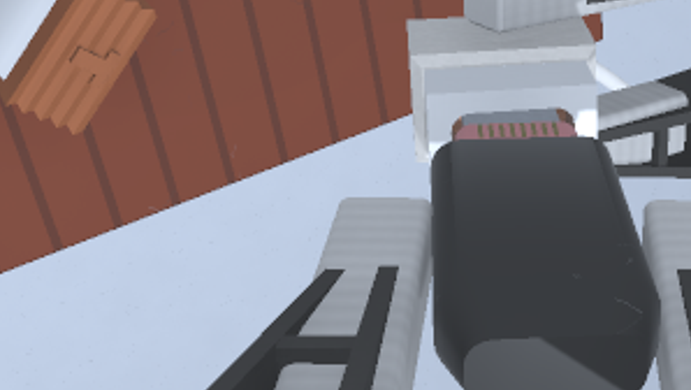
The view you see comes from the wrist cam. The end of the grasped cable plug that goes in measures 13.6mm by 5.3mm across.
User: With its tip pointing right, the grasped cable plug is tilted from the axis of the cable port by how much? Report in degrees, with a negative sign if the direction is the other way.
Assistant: 2
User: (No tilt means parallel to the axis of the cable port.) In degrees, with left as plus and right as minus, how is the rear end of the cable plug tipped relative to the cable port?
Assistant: +2°
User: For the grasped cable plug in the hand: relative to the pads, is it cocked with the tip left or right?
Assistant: Left
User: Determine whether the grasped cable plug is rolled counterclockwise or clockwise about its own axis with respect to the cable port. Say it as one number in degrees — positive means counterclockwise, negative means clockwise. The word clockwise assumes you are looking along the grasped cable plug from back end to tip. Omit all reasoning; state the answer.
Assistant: -1
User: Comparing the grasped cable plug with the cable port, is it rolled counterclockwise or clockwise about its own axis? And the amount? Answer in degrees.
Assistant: Clockwise, 1°
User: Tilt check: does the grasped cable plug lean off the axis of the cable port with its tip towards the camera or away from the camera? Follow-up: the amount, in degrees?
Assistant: 0°
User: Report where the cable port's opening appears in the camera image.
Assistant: (513, 134)
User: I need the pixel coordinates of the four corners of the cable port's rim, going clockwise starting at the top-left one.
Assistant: (450, 114), (574, 106), (575, 152), (452, 161)
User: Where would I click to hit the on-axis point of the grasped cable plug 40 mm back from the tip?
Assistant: (552, 348)
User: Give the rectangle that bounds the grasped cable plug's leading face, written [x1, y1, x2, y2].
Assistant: [454, 120, 577, 167]
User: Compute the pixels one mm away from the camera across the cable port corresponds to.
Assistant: 8.1
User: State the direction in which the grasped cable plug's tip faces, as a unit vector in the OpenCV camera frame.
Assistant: [-0.08, -0.39, 0.92]
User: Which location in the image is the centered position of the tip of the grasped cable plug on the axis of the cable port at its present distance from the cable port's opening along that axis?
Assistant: (516, 143)
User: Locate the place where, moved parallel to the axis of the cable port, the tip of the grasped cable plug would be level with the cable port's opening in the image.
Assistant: (513, 134)
